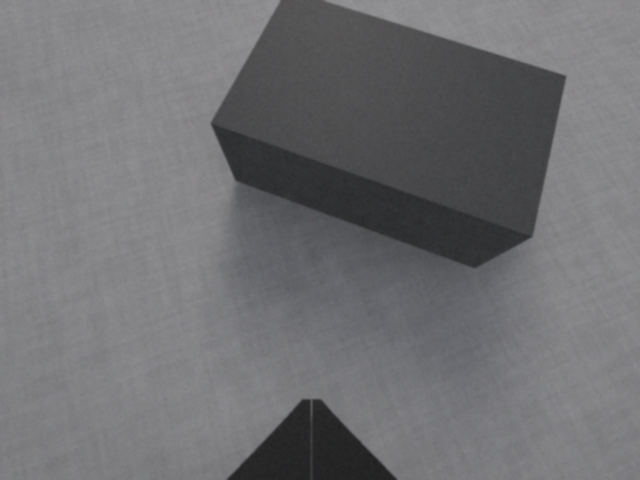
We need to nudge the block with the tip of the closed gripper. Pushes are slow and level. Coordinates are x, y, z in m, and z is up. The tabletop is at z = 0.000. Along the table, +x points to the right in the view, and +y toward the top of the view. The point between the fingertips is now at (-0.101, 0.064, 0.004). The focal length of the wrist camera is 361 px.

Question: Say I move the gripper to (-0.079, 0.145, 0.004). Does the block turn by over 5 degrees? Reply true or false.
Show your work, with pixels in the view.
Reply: The push goes from (311, 406) to (370, 175).
In the view, it goes mostly up.
The center of mass is at (383, 133). Projected to the push's height, it's at (377, 154).
The push's line passes through the center of mass.
Pushing up, through the center of mass, slides it with almost no turn.
Answer: false
